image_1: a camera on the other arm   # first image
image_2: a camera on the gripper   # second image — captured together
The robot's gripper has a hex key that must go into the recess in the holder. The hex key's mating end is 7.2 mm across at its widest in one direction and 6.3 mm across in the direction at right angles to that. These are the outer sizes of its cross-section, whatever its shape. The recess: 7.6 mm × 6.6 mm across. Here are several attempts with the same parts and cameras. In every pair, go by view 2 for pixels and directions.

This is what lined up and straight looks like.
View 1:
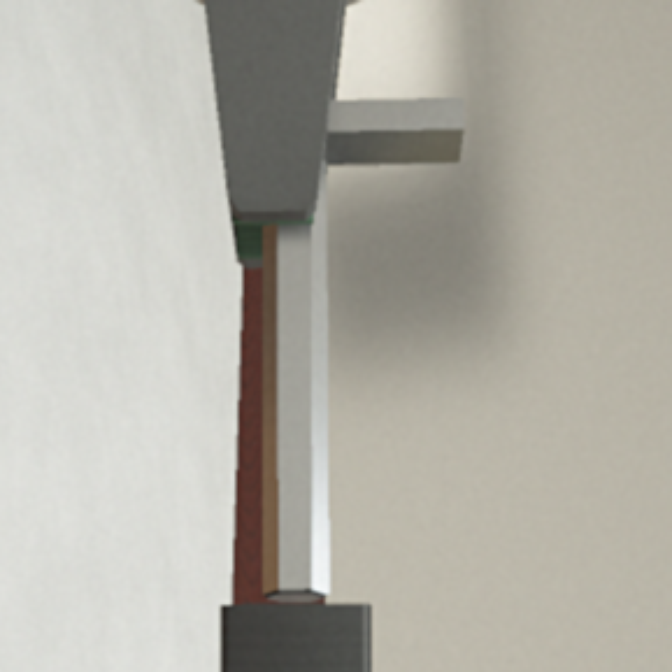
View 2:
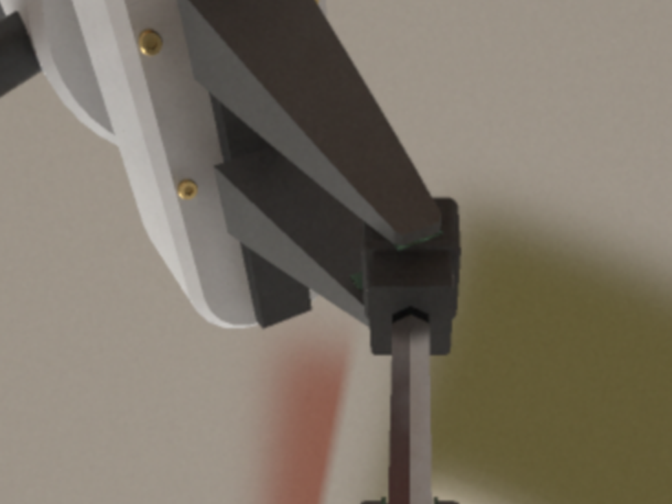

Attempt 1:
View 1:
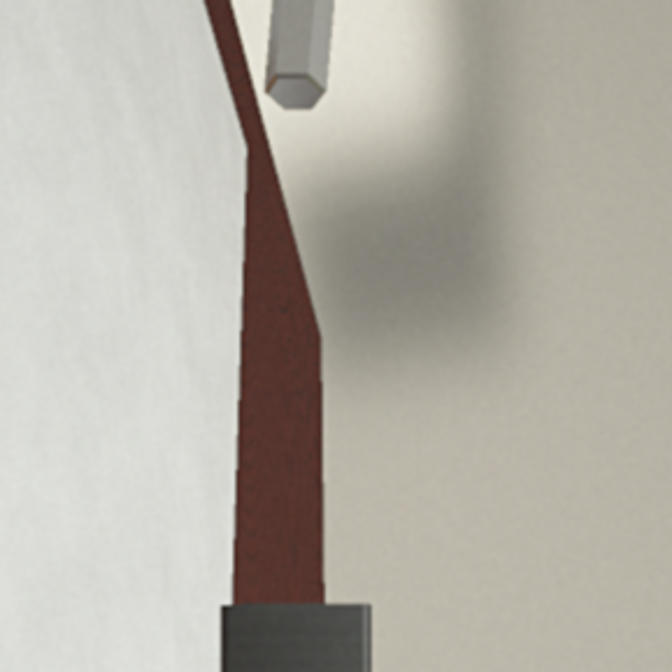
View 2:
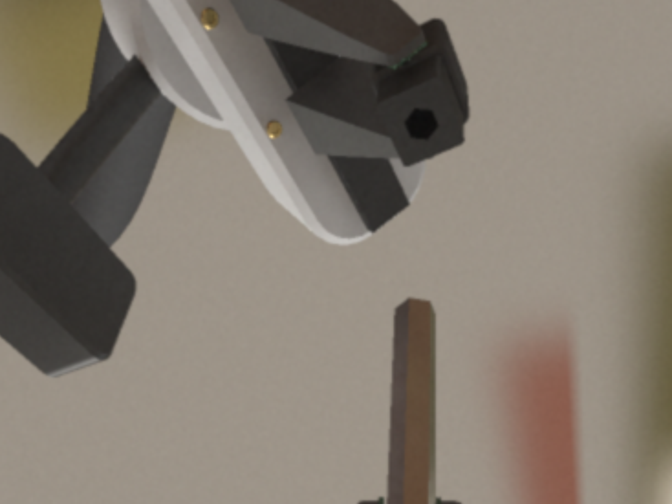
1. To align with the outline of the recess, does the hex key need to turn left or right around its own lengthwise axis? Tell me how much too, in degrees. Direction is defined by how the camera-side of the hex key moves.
left, 6 degrees
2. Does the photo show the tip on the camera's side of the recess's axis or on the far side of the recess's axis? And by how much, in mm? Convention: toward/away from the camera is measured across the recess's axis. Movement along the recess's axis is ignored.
far side, 0.6 mm
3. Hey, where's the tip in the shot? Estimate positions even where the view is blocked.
(415, 310)

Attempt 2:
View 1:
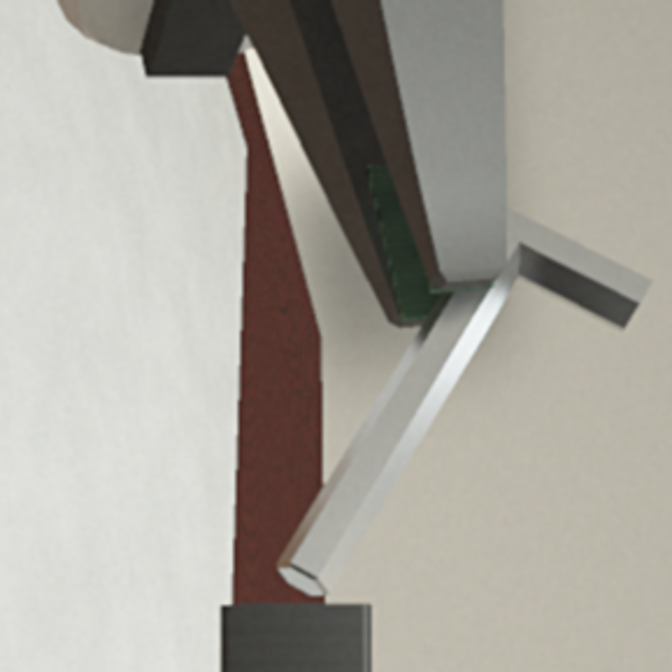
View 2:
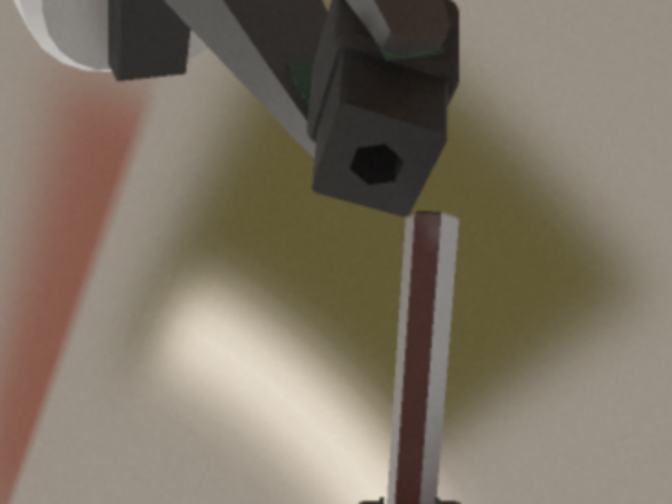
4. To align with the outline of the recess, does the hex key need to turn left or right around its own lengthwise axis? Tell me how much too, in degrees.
0 degrees
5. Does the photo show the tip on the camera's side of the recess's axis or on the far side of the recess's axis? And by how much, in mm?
far side, 3.3 mm
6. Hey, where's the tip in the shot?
(432, 215)

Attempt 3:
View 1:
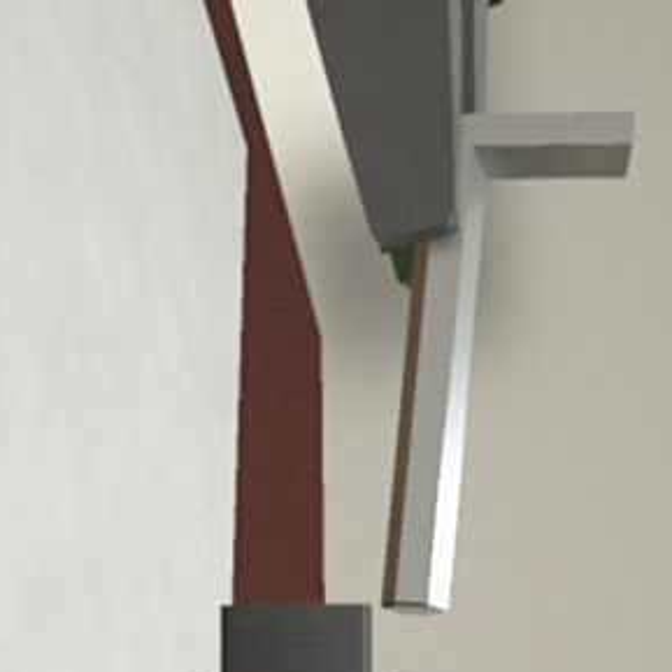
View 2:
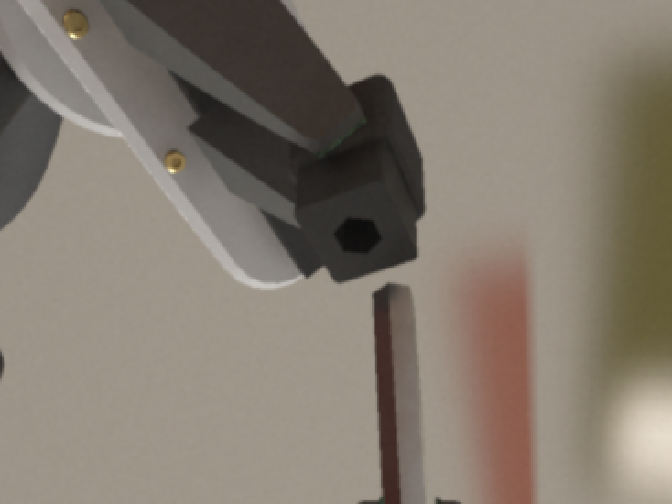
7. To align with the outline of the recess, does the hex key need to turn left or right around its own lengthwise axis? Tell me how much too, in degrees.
left, 9 degrees
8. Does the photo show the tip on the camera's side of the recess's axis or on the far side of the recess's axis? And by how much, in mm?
far side, 11.6 mm
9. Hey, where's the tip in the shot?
(392, 294)

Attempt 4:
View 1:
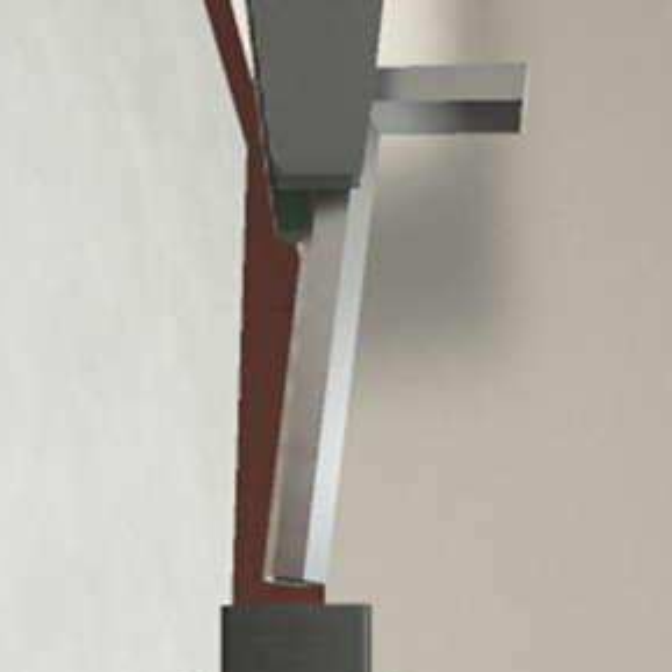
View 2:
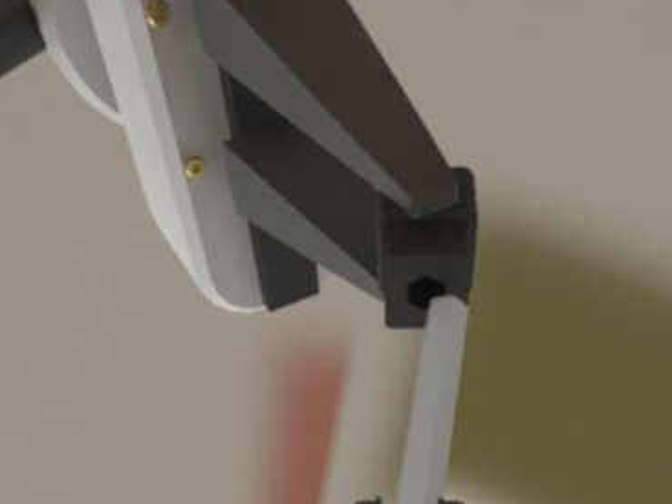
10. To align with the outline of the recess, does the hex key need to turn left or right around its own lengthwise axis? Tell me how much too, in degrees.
left, 12 degrees
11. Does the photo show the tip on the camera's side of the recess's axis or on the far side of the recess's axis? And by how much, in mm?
camera's side, 0.1 mm
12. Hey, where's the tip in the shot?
(447, 308)

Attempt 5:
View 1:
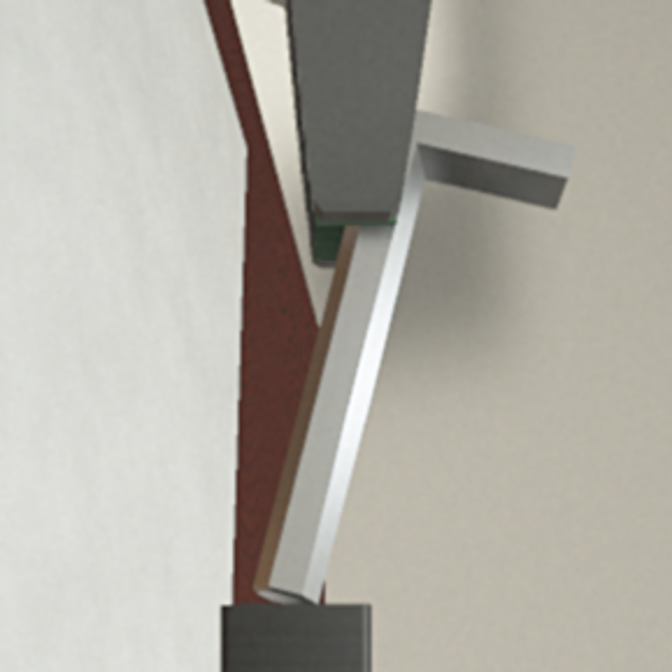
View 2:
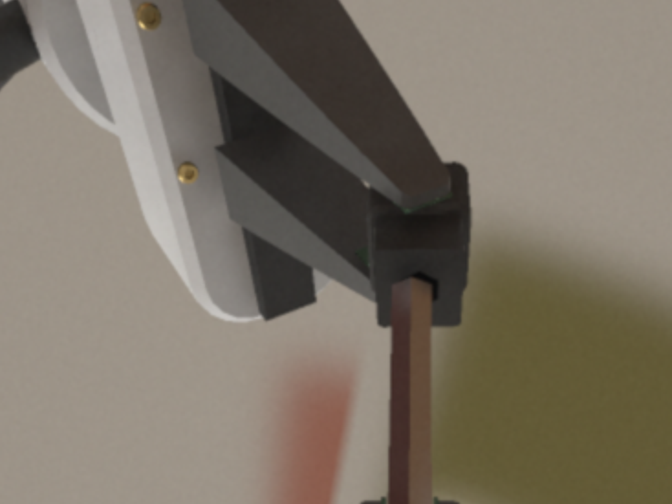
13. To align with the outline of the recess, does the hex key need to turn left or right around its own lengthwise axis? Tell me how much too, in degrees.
right, 1 degree
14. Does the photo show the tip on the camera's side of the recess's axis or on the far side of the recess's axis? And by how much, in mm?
camera's side, 1.2 mm
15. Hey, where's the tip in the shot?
(411, 289)
